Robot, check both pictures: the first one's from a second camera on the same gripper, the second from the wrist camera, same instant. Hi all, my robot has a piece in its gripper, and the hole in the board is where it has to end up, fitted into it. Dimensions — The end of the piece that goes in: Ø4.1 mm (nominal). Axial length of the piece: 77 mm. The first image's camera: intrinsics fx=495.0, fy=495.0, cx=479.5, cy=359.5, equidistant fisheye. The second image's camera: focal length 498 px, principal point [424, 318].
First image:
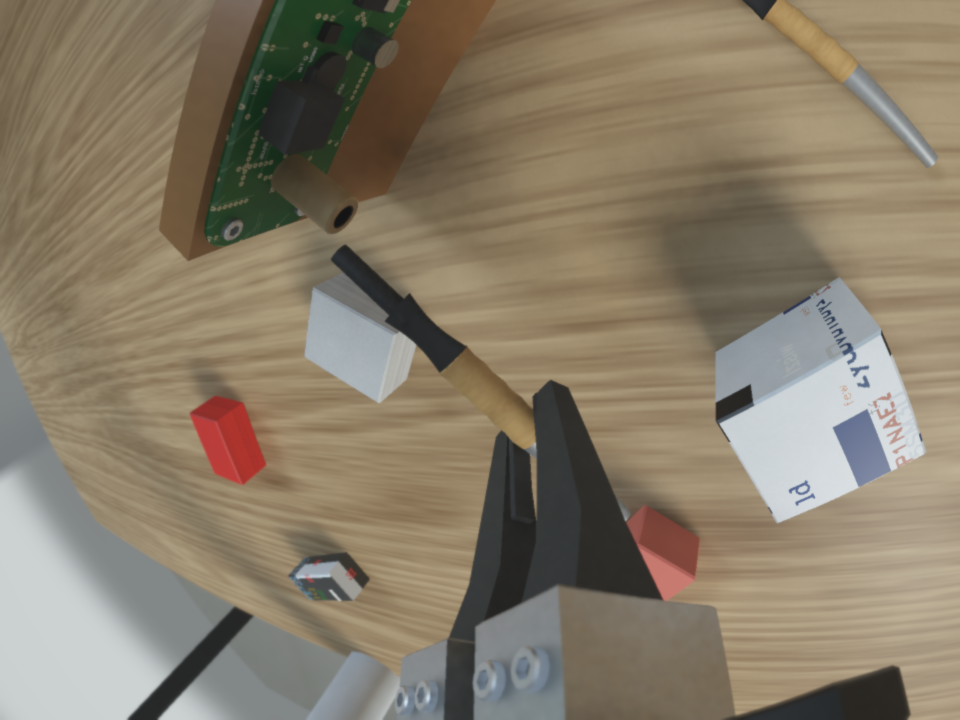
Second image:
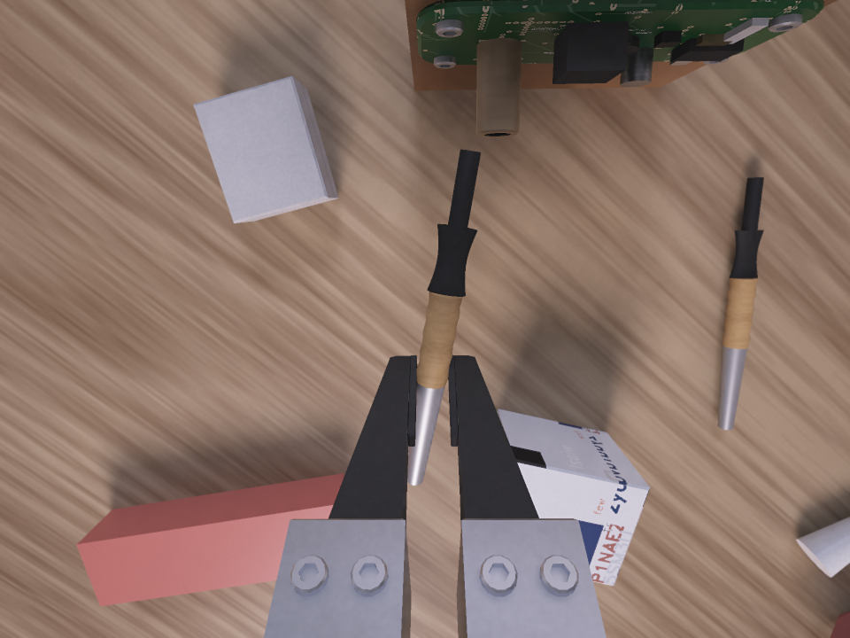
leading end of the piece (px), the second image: [470, 150]
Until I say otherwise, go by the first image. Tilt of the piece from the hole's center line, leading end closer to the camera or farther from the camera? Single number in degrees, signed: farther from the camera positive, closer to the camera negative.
-11
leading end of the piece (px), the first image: [338, 252]
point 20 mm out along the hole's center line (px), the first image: [425, 283]
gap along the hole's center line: 3.1 mm
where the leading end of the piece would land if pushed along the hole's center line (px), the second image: [470, 133]
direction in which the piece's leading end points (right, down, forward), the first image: [-0.72, -0.68, -0.15]
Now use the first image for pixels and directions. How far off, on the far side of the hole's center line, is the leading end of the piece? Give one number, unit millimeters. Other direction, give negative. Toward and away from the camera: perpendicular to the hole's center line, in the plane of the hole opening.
1.5
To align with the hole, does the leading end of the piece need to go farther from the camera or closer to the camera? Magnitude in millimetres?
closer, 1.5 mm
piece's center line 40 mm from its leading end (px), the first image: [496, 400]
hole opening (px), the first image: [343, 217]
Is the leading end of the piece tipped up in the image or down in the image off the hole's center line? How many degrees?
up, 4°
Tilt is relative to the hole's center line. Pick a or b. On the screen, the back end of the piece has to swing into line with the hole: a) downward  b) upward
b
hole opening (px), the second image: [497, 134]
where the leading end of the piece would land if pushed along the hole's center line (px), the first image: [326, 242]
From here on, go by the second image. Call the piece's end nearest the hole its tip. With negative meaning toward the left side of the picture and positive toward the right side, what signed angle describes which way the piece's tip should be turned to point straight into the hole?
-10°
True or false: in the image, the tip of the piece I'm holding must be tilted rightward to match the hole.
False
